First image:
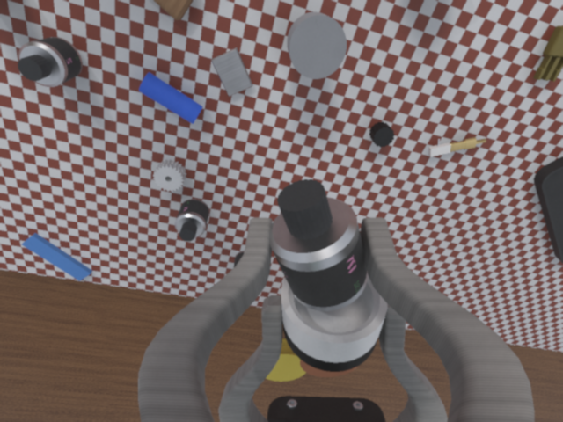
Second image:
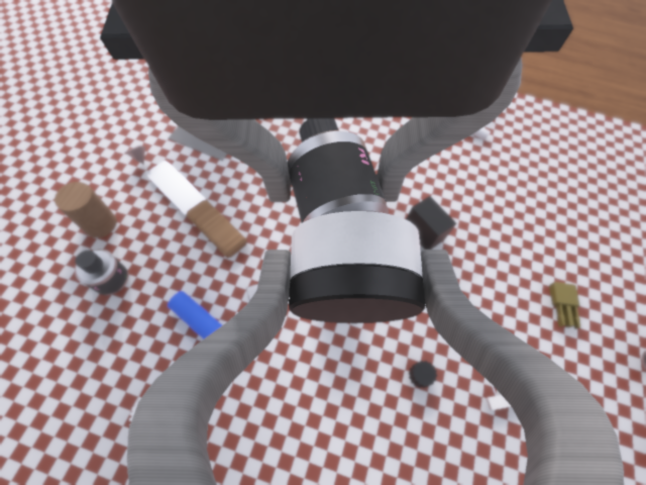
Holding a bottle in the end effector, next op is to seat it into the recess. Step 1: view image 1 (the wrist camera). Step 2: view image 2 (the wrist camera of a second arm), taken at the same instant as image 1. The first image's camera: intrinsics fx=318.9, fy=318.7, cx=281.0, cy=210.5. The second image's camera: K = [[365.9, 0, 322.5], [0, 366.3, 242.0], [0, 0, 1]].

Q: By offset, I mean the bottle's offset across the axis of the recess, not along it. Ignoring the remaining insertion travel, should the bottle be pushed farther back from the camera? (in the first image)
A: No.
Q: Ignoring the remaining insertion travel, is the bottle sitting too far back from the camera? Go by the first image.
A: Yes.
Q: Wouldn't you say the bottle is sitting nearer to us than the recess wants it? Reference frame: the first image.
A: No
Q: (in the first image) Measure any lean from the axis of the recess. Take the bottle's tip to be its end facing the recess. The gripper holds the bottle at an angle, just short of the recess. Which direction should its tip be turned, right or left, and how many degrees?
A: Left, 14.4 degrees
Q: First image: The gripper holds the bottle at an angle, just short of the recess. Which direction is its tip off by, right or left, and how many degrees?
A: Right, 14.4 degrees
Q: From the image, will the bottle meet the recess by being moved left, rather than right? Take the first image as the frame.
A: No
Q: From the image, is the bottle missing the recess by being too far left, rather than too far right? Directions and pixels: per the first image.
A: Yes
